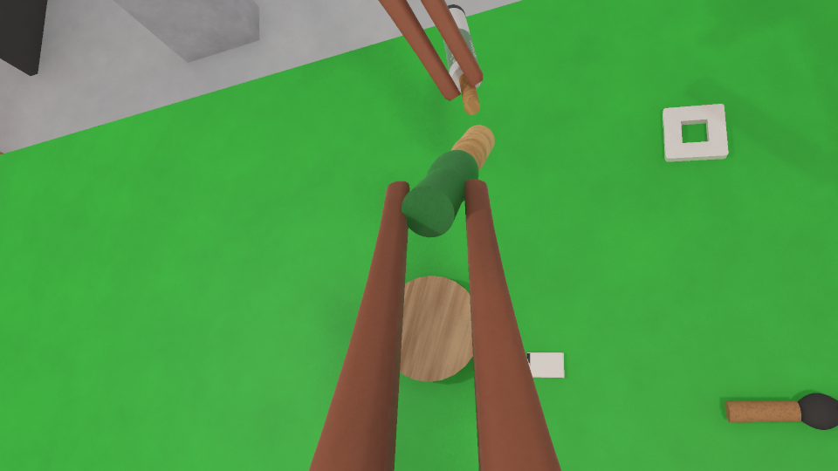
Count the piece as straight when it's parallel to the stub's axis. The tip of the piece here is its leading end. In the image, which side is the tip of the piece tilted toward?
Right
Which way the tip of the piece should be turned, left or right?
It should be turned to the left.
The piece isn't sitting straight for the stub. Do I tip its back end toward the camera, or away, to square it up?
Away
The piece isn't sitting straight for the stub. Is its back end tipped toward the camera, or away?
Toward
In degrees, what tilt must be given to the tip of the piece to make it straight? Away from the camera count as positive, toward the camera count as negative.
-17°
